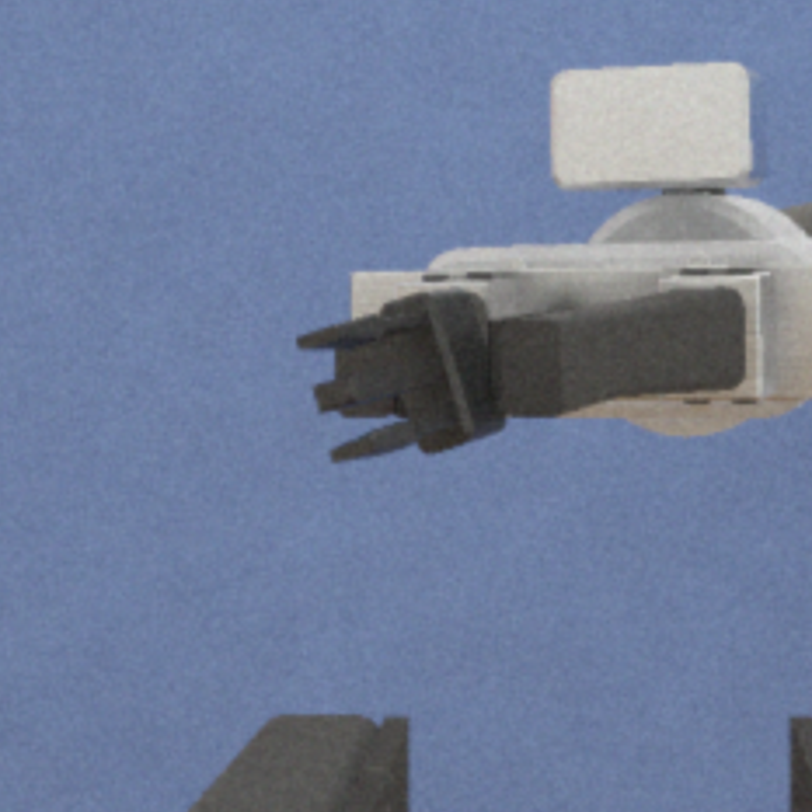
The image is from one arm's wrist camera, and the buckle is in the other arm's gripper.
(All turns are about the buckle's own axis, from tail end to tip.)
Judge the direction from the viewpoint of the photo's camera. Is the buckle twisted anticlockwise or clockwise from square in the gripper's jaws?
anticlockwise
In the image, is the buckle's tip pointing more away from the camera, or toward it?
toward
